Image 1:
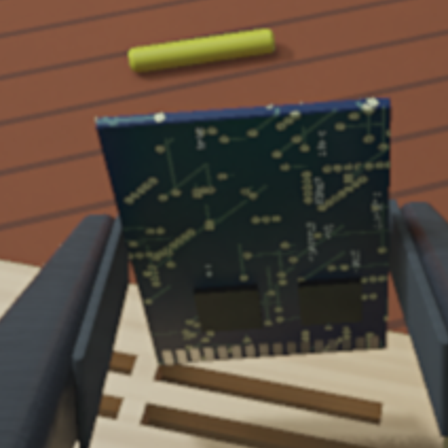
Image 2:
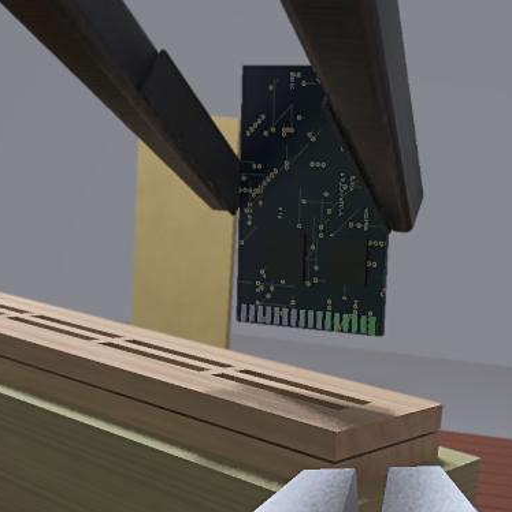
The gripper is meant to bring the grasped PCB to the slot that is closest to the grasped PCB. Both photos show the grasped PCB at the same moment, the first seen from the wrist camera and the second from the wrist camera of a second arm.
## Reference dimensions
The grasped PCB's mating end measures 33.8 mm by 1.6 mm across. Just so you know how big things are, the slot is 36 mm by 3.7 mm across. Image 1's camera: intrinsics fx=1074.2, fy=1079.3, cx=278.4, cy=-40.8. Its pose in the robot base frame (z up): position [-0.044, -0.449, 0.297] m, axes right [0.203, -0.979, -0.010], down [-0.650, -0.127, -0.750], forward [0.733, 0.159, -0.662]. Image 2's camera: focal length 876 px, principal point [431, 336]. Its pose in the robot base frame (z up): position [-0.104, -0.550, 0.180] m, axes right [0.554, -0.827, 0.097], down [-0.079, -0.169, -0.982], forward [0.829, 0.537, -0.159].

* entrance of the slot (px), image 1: [266, 391]
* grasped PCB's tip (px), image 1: [272, 353]
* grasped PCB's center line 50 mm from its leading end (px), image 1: [245, 132]
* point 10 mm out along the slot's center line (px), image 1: [265, 358]
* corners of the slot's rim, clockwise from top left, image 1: [159, 358], [383, 402], [380, 426], [152, 380]
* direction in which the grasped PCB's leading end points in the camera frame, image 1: [0.06, 0.75, 0.66]
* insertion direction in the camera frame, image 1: [0.01, 0.75, 0.66]
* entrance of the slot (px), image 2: [300, 386]
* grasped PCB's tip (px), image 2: [308, 328]
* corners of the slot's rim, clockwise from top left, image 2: [234, 371], [246, 369], [372, 402], [361, 405]
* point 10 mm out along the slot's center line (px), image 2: [304, 340]
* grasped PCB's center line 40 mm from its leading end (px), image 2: [315, 134]
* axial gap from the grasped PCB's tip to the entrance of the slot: 12.6 mm
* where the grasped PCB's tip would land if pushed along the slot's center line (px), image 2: [303, 387]
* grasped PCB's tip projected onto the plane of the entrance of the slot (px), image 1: [273, 394]
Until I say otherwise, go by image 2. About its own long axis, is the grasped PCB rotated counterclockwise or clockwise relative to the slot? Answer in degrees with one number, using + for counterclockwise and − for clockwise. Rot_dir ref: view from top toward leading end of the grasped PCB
14
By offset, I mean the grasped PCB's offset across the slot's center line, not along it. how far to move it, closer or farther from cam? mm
farther, 0.9 mm
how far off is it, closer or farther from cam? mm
closer, 0.9 mm
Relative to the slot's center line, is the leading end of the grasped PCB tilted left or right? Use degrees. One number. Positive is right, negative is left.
2
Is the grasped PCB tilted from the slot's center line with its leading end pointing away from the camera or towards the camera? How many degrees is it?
towards, 2°
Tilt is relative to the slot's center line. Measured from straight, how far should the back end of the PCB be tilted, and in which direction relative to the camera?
2°, toward the camera
